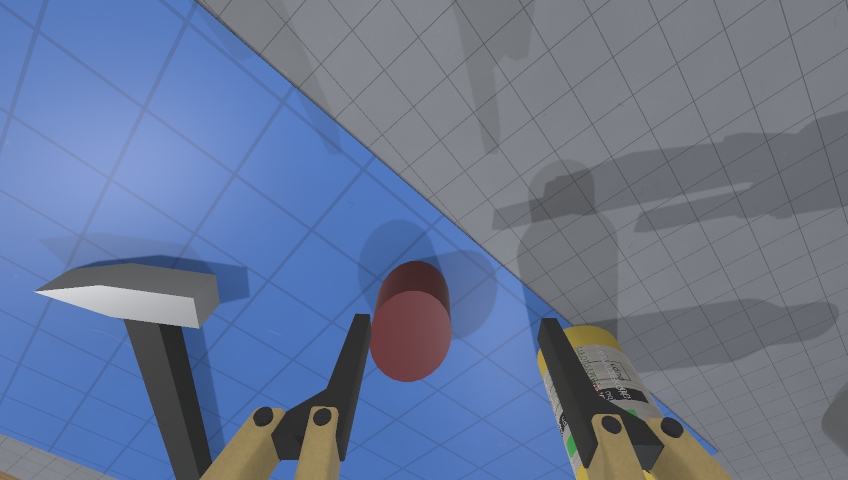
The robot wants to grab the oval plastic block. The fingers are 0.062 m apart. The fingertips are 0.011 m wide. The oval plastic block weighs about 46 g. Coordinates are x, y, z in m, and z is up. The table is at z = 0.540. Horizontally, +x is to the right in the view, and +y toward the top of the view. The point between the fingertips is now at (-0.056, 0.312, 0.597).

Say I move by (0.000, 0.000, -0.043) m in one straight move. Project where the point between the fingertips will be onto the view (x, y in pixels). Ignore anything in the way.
(449, 263)

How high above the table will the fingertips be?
0.014 m

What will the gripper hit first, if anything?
Nothing

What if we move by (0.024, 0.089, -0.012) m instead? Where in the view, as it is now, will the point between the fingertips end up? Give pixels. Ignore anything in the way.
(551, 54)

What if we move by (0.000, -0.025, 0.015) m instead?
(454, 406)
